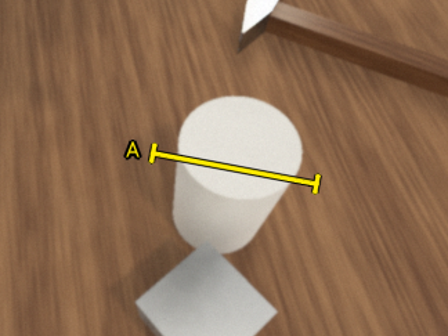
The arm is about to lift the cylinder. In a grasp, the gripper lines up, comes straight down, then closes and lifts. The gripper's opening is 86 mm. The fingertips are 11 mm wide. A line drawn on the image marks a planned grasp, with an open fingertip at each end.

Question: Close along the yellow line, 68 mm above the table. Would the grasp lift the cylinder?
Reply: Yes
